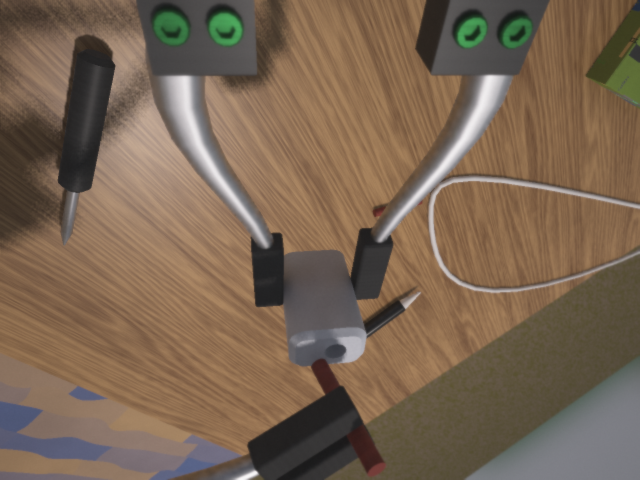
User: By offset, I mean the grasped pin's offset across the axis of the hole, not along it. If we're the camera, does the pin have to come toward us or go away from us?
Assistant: toward us
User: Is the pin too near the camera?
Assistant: No
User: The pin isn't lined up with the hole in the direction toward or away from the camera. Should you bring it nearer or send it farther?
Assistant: Nearer
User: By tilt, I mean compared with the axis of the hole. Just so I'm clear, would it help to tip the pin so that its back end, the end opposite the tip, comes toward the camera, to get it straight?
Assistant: No
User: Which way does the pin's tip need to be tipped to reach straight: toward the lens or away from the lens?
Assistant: Toward the lens, by 2°.
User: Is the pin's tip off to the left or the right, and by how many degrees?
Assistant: The left, 16°
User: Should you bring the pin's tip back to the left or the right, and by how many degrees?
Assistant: The right, 16°
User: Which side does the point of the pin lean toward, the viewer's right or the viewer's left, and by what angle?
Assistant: The viewer's left, 16°
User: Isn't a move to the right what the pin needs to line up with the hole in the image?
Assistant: Yes
